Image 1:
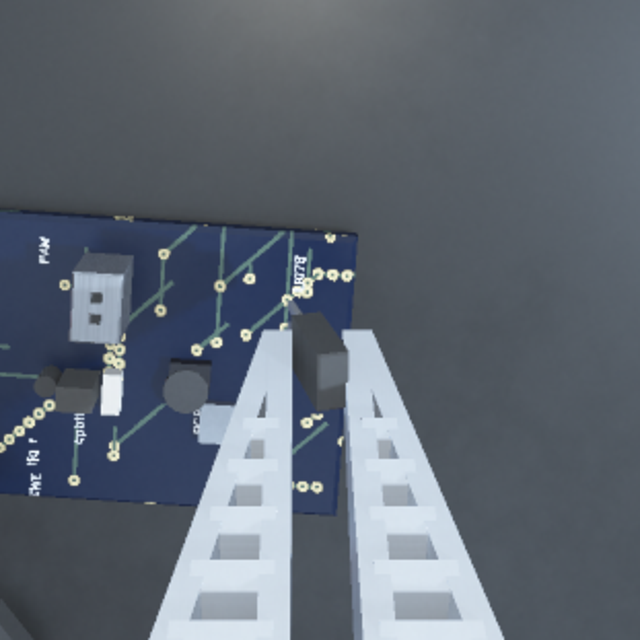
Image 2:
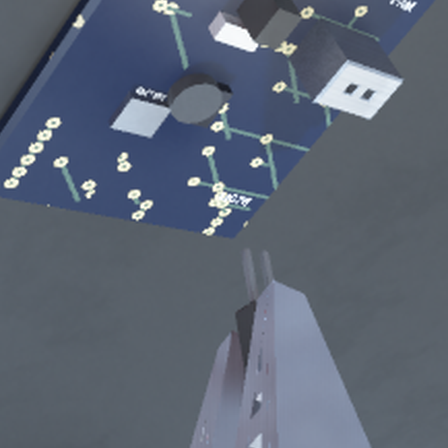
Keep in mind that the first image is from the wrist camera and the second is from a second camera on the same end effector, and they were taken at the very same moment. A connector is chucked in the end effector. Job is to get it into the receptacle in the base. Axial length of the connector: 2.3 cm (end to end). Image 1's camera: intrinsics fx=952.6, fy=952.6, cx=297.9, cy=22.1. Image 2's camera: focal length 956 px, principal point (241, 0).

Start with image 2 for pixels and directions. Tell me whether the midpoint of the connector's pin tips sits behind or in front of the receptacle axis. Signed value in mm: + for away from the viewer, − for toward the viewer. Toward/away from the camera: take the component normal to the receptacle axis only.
19.2
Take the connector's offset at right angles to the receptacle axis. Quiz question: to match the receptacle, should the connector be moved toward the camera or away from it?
Toward it
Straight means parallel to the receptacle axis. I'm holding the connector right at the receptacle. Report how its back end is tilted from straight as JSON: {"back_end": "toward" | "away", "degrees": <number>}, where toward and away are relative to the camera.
{"back_end": "away", "degrees": 8.6}
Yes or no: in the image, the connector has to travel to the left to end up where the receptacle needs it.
No
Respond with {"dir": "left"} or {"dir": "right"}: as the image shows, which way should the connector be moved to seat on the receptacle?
{"dir": "right"}
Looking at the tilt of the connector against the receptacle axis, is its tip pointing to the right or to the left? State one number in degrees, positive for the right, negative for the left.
13.0
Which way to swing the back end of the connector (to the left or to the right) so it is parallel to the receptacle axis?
Right
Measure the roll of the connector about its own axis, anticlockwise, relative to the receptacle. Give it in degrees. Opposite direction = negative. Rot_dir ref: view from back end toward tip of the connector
4.0
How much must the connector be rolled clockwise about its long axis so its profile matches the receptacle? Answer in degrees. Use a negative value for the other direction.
4.0
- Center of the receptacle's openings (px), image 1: (95, 309)
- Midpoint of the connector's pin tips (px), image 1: (290, 314)
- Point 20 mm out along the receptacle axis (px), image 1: (64, 364)
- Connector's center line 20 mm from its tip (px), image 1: (327, 373)
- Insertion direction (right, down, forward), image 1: [0.00, -0.09, 1.00]
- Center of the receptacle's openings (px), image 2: (360, 92)
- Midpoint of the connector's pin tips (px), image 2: (254, 251)
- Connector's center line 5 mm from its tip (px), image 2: (260, 282)
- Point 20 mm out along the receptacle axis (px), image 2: (427, 199)
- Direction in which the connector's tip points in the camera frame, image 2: [-0.17, -0.78, 0.60]
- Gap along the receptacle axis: 2.4 mm
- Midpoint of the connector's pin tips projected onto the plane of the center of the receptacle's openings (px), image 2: (249, 238)
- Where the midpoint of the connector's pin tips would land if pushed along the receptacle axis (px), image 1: (290, 308)
